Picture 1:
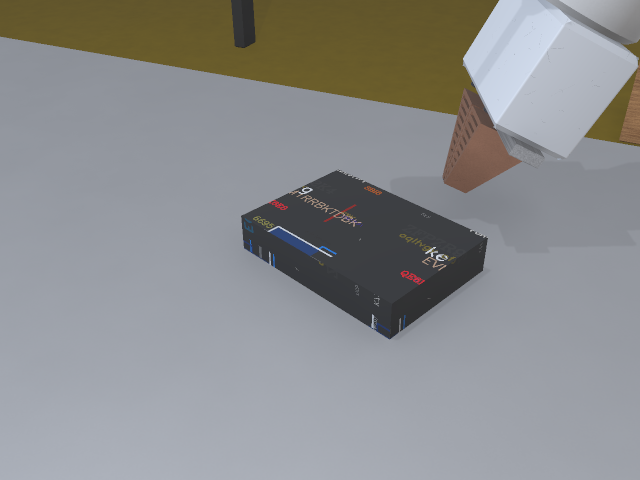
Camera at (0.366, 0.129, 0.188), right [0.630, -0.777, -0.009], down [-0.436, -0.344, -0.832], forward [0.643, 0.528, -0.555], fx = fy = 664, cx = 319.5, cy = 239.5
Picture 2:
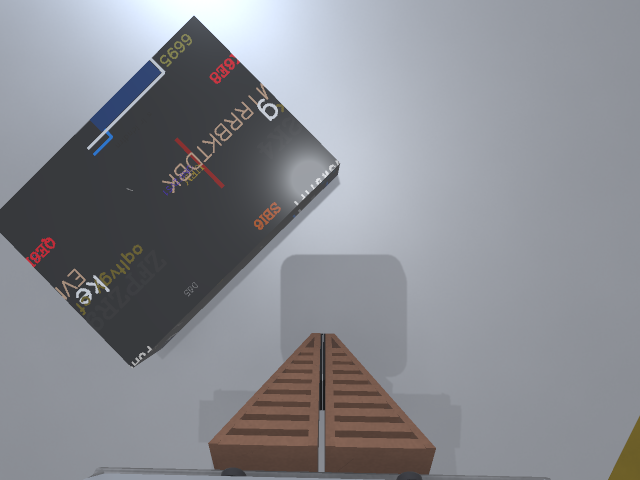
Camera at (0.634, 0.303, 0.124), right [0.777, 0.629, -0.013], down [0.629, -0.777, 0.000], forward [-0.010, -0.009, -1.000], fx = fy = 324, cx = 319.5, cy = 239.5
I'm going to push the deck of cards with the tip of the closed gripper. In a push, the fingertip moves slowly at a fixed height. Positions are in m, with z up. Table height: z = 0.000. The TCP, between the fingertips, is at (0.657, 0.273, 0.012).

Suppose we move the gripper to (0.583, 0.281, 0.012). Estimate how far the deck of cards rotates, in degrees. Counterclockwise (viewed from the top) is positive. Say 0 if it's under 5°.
0
